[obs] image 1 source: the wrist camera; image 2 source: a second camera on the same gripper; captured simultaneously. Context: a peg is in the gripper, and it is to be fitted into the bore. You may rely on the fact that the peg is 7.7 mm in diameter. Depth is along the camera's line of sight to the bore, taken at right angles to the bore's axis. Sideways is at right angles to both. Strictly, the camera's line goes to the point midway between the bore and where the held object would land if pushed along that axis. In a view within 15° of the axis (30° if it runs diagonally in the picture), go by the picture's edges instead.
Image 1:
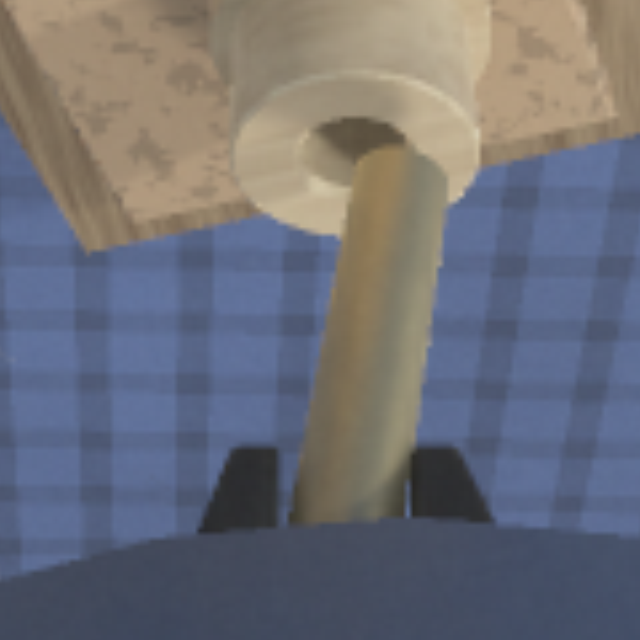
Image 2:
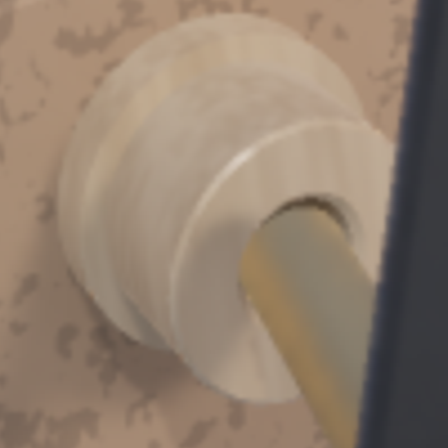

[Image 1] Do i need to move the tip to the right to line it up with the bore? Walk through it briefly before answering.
Tip at (401, 182), bore at (354, 159)
Gap along the axis ≈ 5.5 mm
Pushed straight in, it lands at (397, 124)
Its miss has a component of 44.7 px to the right
Scale that way ≈ 12.11 px/mm
Offset = 44.7 / 12.11 = 3.7 mm
So: No
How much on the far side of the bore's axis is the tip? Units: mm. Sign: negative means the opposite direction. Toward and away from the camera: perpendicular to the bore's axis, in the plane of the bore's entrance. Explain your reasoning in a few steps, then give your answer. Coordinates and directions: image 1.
Image 1: tip at (401, 182), bore at (354, 159)
Image 2: tip at (290, 256), bore at (302, 263)
Let g be the gap along the axis, d the offset away from image 1's camera, and s the offset to the right in image 1
s ≈ 3.7 mm
In image 1 it looks 1.7 mm out along the axis: 0.79 g + 0.61 d - 0.01 s = 1.7
In image 2 it looks 0.2 mm across the axis (down is positive): -0.69 d - 0.73 s = 0.2
Solving: g = 5.4 mm, d = -4.2 mm
So: -4.2
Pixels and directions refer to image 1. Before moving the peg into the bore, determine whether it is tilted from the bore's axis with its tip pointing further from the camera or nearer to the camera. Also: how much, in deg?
Further, 4°
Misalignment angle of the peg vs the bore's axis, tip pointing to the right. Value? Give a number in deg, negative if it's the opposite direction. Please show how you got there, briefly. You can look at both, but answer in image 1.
Tip at (401, 182)
20 mm back along its center line: (363, 410)
If it were straight, that would be at (415, 426)
The difference has a component of 50.5 px to the left
At about 14.18 px/mm, that's 50.5 / 14.18 = 3.6 mm
Its rear end leans asin(3.6 / 20) = 10° that way, so its tip points to the right
So: 10
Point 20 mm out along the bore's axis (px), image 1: (362, 389)
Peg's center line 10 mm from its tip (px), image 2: (347, 351)
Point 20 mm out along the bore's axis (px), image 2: (445, 401)
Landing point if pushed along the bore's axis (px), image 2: (255, 222)
